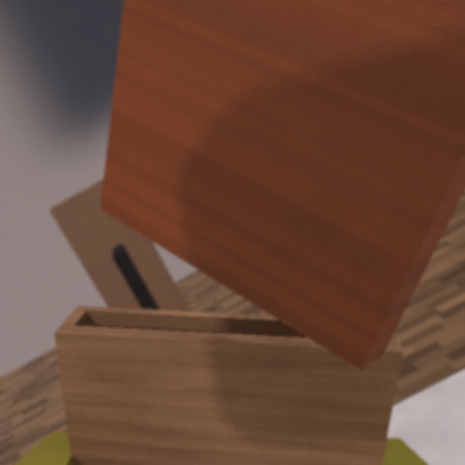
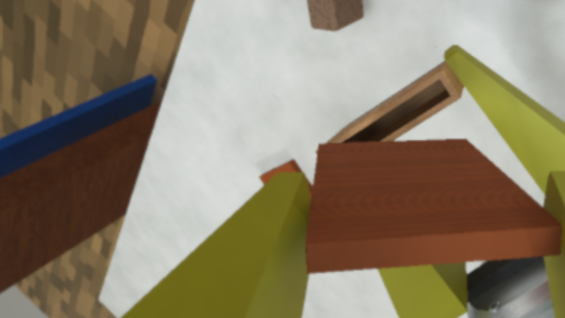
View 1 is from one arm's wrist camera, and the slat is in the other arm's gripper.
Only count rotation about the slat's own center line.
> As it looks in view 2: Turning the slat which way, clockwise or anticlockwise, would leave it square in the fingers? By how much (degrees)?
0°
